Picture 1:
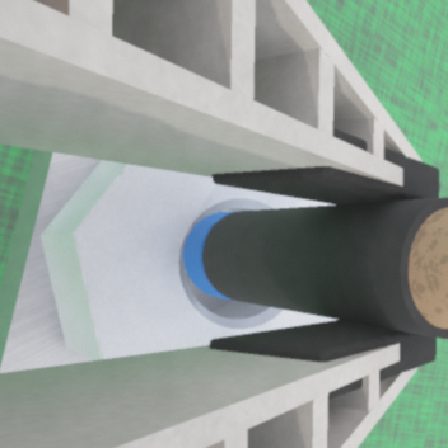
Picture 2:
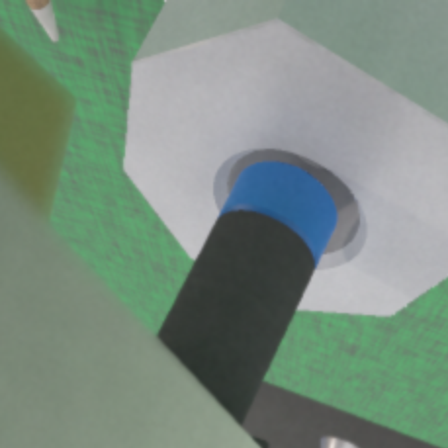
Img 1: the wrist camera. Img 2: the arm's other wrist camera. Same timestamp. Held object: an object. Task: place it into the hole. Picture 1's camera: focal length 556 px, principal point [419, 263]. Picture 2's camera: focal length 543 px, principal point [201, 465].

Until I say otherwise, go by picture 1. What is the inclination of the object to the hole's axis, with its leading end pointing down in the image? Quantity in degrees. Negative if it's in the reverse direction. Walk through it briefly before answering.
Leading end at [224, 255]
50 mm back along its center line: [373, 263]
If it were straight, that would be at [374, 257]
The difference has a component of 6.5 px down in the image
At about 6.63 px/mm, that's 6.5 / 6.63 = 1.0 mm
Its tail end leans asin(1.0 / 50) = 1° that way, so its leading end points up in the image
So: -1
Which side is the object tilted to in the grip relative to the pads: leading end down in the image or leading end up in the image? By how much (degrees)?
Up, 1°
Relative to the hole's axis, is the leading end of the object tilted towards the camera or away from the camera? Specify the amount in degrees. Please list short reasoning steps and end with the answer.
If it were straight, the object would be seen about 25° from end-on
It's seen about 25° from end-on
Its tail end leans 25 - 25 = 0°
So: 0°
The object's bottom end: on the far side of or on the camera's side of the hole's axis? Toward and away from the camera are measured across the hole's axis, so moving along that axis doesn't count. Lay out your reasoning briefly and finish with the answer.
Picture 1: leading end at [224, 255], hole at [245, 263]
Picture 2: leading end at [287, 201], hole at [287, 216]
Let g be the gap along the axis, d the offset away from picture 1's camera, and s the offset downward in picture 1
s ≈ -1.8 mm
In picture 1 it looks -4.3 mm out along the axis: 0.46 g + 0.89 d + 0.01 s = -4.3
In picture 2 it looks -2.1 mm out along the axis: 0.81 g + 0.51 d + 0.27 s = -2.1
Solving: g = 1.5 mm, d = -5.6 mm
So: Camera's side
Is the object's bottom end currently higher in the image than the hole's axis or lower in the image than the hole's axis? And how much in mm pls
Higher, 1.8 mm
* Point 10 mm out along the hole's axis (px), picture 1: [268, 264]
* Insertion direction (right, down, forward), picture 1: [-0.70, -0.02, 0.71]
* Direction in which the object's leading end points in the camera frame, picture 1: [-0.70, -0.04, 0.72]
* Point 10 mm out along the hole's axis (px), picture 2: [265, 262]
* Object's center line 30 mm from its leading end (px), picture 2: [212, 353]
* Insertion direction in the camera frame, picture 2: [0.41, -0.90, 0.17]
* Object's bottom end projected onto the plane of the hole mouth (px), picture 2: [291, 193]
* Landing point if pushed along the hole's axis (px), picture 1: [221, 254]
